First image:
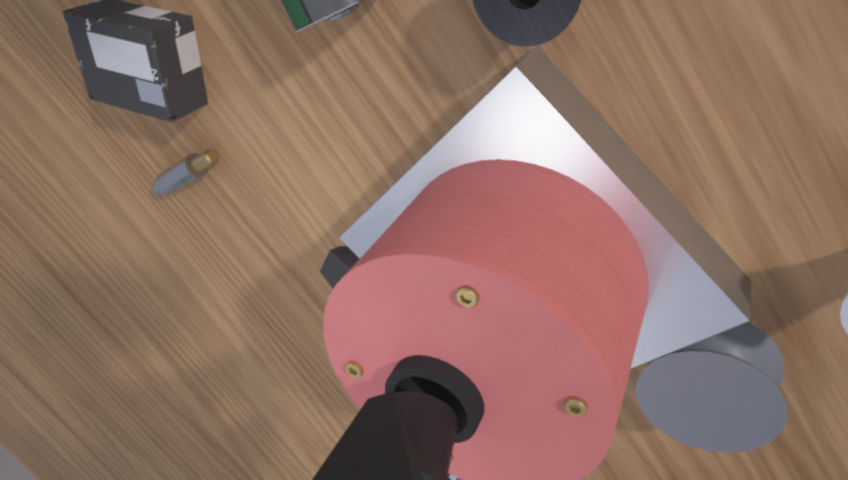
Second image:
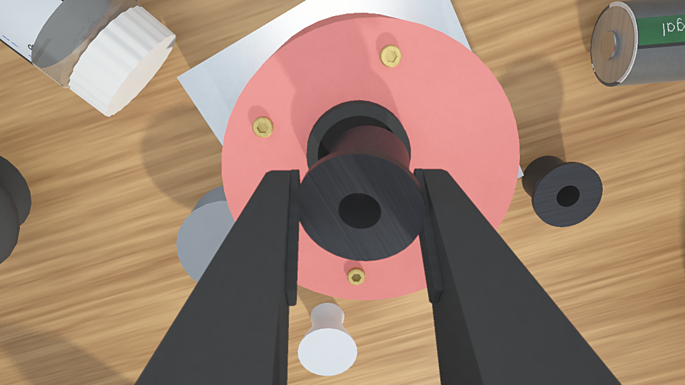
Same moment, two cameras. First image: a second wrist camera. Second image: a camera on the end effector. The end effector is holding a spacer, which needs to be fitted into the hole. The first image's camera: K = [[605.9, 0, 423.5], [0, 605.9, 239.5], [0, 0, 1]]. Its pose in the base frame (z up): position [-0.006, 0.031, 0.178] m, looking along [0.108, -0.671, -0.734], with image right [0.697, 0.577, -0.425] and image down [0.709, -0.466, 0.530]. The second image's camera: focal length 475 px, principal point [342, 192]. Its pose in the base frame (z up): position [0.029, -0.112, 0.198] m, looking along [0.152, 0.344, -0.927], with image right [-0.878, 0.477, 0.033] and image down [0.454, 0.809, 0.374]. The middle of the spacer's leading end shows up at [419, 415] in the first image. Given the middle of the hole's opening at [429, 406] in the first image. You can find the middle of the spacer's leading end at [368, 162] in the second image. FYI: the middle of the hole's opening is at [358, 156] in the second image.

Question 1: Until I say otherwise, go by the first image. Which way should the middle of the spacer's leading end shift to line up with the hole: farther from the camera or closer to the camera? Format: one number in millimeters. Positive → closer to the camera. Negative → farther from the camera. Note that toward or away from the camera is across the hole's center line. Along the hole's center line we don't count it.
-1
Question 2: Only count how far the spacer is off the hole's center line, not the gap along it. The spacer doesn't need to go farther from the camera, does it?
Yes, it does.
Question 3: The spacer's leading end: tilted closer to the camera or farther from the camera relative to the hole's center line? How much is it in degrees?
0.7° closer
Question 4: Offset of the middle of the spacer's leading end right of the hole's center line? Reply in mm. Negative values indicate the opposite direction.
-1
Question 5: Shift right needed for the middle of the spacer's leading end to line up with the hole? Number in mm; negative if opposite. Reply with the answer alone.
1
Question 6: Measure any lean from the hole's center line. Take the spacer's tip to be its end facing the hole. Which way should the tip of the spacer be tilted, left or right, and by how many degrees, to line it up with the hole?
Right, 14.1 degrees
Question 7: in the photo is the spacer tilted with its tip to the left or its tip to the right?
left
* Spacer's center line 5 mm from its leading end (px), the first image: [414, 434]
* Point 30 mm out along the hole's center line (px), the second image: [370, 211]
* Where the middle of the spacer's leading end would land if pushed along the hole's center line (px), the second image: [366, 156]
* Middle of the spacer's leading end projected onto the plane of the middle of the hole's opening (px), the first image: [427, 401]
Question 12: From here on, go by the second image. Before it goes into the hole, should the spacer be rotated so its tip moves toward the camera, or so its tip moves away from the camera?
It should be rotated so its tip moves away from the camera.
